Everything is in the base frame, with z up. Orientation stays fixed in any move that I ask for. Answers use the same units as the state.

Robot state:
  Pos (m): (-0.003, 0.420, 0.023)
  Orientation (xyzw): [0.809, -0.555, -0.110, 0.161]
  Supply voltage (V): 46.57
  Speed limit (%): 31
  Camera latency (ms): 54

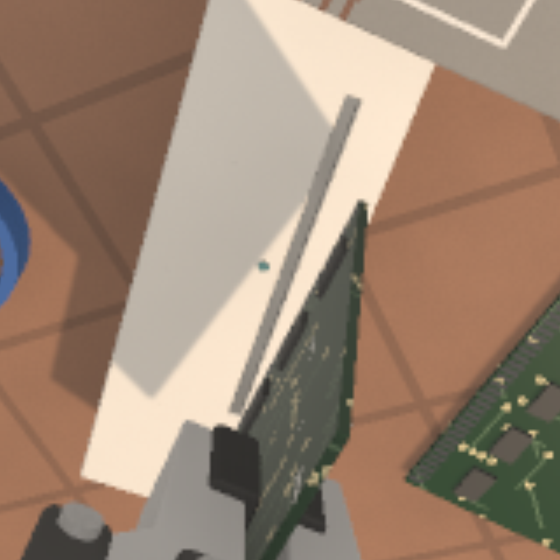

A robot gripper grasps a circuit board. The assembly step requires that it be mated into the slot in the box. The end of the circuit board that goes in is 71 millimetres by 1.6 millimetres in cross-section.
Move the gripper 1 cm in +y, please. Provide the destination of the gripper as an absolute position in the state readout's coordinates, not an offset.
(-0.003, 0.430, 0.023)
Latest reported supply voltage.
46.57 V
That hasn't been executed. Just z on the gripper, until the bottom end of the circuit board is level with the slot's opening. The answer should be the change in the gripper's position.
(0.000, 0.000, -0.015)
